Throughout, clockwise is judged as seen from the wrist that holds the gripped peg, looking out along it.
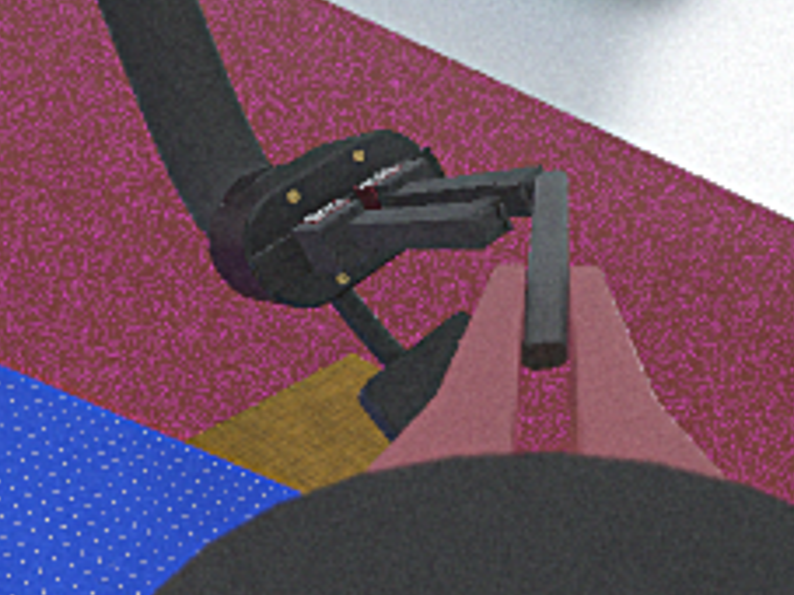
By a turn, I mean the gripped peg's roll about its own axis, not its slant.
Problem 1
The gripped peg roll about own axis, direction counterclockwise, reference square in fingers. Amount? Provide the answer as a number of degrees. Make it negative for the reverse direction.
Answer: 13
